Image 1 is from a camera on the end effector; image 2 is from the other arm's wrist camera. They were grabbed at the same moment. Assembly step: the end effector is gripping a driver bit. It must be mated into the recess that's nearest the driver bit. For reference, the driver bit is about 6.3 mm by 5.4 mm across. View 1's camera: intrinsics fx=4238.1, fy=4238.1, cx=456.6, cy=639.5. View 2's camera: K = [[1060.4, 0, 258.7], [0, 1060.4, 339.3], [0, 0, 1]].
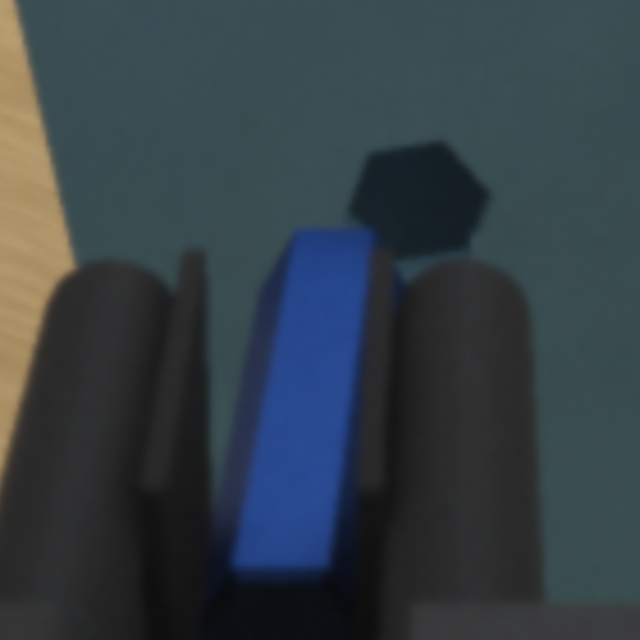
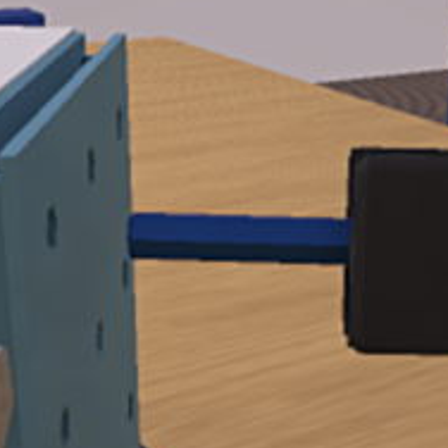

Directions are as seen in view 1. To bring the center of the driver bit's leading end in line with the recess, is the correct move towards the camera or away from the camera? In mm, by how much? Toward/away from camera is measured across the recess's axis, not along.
0 mm
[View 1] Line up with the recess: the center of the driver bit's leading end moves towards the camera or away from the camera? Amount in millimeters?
0 mm
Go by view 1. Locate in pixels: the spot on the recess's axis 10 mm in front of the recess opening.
[413, 286]
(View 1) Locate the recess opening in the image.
[418, 208]
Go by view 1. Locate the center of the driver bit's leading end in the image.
[336, 289]
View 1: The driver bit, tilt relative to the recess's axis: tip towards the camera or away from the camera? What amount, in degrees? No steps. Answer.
0°
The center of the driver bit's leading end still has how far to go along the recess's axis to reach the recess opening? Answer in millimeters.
10 mm
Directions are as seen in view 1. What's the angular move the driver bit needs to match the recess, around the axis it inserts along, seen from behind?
10 degrees counterclockwise
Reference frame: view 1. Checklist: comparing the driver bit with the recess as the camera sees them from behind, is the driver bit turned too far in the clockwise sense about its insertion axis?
Yes
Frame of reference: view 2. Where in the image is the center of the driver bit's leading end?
[130, 235]
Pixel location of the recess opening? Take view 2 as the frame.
[51, 229]
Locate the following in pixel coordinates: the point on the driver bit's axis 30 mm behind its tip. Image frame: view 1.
[290, 584]
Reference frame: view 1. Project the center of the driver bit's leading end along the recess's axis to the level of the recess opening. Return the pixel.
[345, 209]
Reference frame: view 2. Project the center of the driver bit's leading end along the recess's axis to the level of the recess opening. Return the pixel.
[46, 233]
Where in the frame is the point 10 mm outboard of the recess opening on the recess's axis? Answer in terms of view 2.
[130, 231]
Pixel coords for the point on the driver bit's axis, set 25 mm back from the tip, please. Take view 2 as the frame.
[333, 241]
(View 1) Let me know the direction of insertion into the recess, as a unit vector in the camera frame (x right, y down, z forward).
[0.01, -0.41, 0.91]
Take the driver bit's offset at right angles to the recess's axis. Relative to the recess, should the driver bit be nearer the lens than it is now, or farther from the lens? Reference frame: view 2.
Farther
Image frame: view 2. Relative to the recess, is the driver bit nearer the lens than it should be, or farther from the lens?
Nearer
